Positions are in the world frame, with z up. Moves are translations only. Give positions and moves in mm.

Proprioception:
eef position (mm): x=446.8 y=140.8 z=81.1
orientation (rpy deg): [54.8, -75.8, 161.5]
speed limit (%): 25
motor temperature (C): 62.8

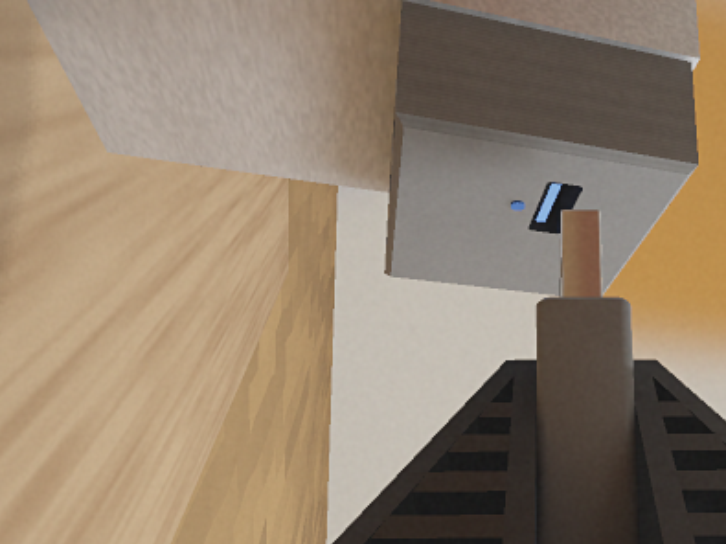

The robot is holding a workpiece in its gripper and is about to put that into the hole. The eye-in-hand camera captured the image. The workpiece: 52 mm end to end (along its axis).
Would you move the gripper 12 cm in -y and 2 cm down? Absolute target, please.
x=446.8 y=20.8 z=61.1
